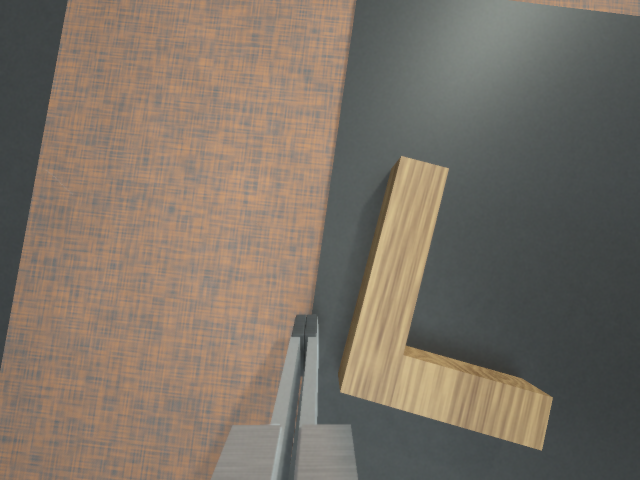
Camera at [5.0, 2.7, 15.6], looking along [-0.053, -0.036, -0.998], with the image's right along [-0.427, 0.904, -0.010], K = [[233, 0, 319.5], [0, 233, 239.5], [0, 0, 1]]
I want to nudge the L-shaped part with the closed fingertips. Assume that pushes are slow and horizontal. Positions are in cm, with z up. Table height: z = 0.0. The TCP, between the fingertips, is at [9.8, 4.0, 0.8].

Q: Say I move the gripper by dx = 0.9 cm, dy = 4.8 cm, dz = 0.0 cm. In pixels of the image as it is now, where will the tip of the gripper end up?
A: [372, 380]

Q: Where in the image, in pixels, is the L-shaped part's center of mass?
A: [416, 318]

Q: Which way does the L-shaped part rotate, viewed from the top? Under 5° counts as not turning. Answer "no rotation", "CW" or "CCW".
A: CCW

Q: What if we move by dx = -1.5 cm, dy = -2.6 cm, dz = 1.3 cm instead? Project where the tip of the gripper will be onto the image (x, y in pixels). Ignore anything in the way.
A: [276, 296]
